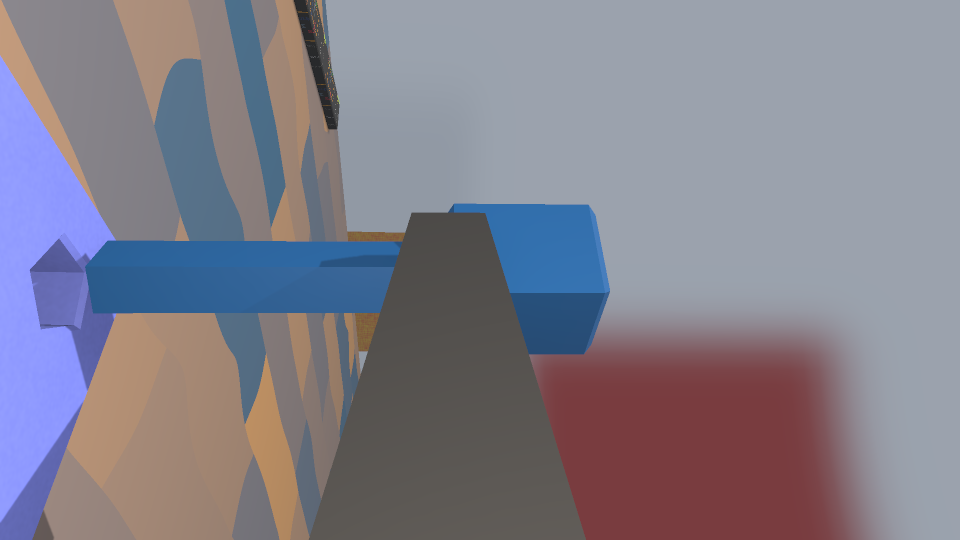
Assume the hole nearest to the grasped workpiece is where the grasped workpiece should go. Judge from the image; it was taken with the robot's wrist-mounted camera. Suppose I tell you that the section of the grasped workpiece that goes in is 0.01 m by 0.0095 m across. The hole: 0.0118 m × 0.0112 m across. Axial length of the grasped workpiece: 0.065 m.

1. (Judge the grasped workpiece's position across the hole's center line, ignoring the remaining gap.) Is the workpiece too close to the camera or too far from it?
Too far

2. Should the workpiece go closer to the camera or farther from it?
Closer

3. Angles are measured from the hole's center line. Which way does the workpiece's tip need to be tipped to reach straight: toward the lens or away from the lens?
Toward the lens, by 2°.

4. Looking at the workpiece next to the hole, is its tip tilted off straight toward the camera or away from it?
Its tip is tilted off away from the camera.

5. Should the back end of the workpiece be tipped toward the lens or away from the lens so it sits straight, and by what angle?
Away from the lens, 2°

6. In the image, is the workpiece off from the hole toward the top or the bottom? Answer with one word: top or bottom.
top
